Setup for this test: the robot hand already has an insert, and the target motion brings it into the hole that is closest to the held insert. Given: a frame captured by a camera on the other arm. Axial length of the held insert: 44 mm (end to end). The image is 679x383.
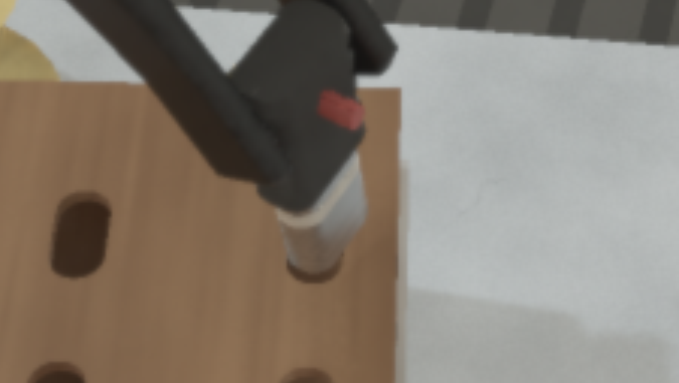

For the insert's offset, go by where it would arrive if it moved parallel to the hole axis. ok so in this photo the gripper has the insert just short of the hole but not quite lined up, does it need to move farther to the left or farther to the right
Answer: farther to the left

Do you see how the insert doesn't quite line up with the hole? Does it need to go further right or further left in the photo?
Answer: It needs to go further left.

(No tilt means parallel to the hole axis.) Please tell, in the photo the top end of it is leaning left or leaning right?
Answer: left

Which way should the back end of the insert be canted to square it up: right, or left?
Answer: It should be canted right.

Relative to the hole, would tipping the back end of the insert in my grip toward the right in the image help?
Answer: Yes

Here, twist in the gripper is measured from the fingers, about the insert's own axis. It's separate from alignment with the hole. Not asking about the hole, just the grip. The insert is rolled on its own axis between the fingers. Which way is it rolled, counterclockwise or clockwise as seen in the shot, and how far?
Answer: Counterclockwise, 5°

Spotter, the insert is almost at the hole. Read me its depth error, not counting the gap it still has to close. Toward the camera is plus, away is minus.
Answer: +4.8 mm

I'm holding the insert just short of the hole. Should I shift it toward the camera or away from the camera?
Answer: I should shift it away from the camera.

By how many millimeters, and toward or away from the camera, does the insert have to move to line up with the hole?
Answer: 4.8 mm away from the camera.

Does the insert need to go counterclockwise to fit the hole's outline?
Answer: Yes

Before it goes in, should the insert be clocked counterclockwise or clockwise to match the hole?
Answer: counterclockwise
